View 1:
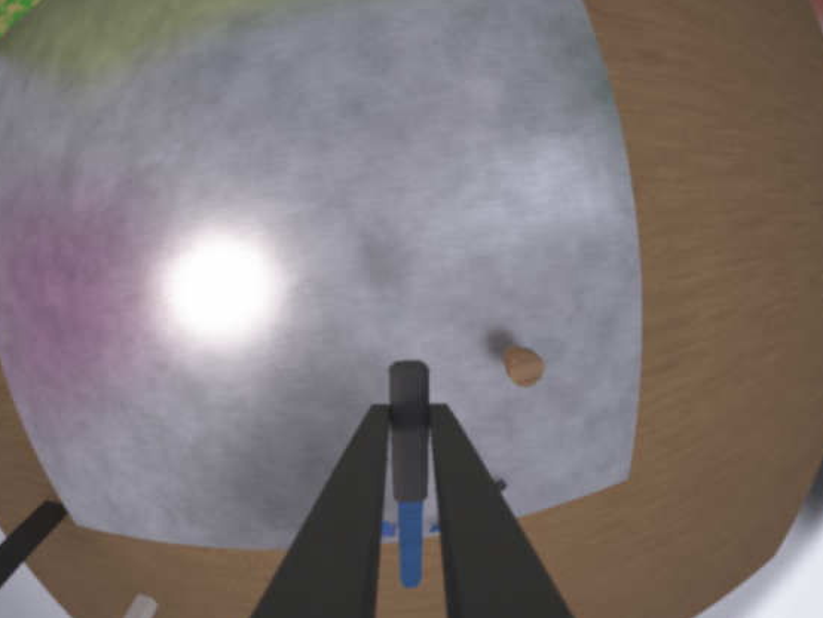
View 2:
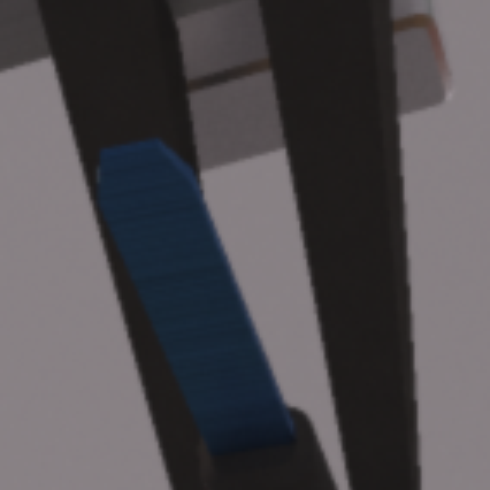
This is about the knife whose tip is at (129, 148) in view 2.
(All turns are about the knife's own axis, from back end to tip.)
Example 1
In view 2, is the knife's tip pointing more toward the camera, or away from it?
toward
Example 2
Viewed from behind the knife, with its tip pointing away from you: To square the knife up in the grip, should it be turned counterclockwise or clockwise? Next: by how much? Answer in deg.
clockwise, 6 deg
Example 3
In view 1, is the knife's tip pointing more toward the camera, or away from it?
away
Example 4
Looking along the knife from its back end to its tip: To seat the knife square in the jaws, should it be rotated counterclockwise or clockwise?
clockwise
